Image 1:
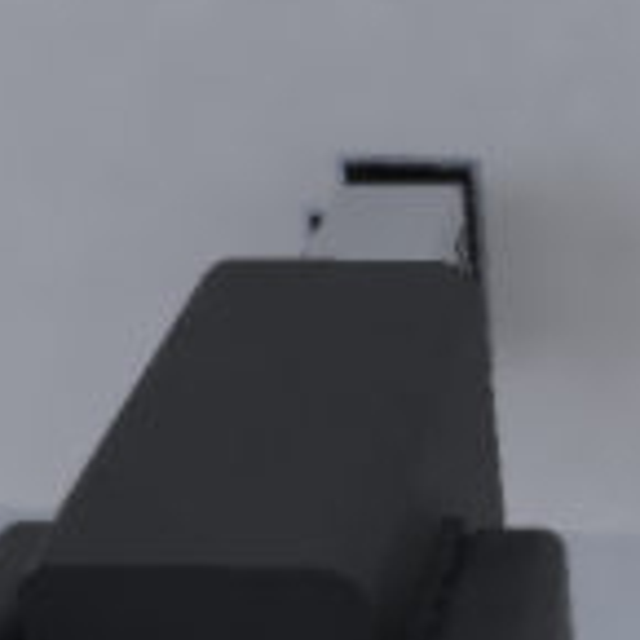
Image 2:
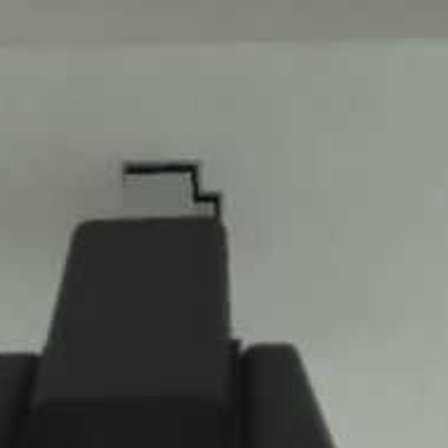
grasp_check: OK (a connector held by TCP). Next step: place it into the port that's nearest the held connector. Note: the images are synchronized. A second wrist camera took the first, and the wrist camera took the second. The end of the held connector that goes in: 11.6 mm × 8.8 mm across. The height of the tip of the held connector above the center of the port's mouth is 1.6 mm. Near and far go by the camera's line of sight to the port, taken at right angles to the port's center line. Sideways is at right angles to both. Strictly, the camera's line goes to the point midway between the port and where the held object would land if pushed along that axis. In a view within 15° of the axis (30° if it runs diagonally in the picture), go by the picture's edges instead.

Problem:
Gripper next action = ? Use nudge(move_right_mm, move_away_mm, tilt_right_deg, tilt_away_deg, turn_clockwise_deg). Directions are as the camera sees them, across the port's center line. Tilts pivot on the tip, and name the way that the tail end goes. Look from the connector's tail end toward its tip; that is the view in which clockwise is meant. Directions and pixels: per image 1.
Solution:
nudge(-0.2, -0.2, -1, 1, 1)
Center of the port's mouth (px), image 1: (416, 263)
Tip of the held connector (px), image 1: (413, 279)
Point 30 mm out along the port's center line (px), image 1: (286, 544)
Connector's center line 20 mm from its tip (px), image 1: (339, 453)
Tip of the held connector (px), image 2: (162, 225)
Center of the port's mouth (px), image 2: (164, 221)
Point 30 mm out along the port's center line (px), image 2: (155, 375)
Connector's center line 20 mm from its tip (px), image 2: (153, 324)
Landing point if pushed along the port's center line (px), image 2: (163, 219)
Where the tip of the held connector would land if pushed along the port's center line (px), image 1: (418, 267)
